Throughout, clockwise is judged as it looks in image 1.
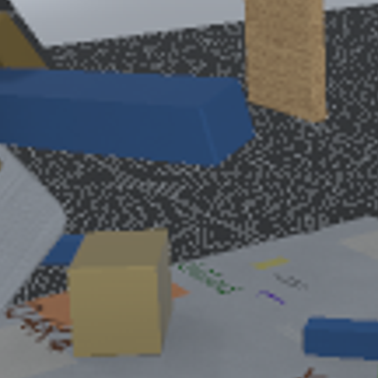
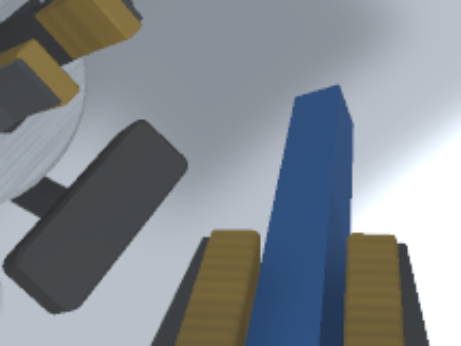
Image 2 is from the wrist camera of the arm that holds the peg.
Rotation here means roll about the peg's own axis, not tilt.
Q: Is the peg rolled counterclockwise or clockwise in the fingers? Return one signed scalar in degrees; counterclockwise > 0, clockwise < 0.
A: -19
